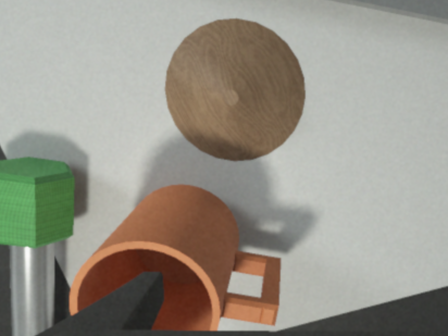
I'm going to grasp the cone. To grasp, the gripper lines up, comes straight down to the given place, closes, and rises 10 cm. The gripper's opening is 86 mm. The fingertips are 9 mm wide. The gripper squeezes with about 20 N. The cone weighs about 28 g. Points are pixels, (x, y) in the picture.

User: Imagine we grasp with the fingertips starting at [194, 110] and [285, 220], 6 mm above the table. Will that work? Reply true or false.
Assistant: false
